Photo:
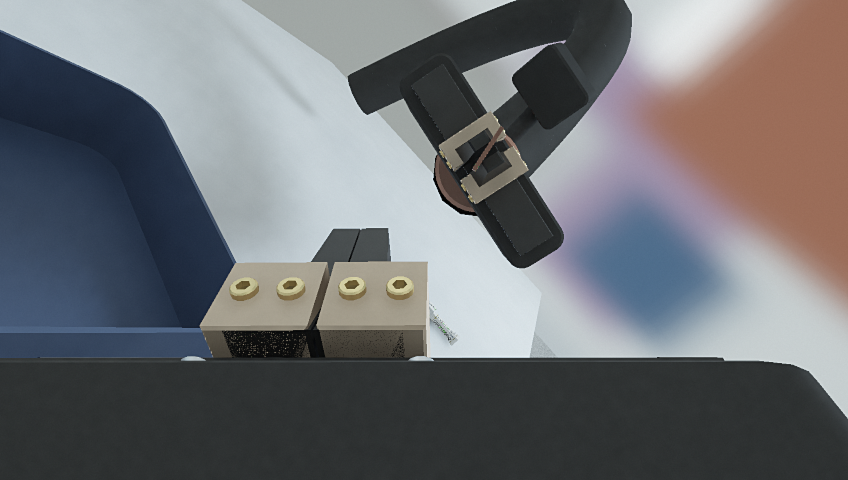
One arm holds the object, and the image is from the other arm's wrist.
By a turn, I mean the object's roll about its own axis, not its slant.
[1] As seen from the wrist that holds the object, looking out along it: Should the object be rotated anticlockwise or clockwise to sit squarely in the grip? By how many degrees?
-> Anticlockwise, 23 degrees
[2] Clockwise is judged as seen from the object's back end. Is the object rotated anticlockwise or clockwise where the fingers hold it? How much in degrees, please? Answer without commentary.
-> Clockwise, 23 degrees
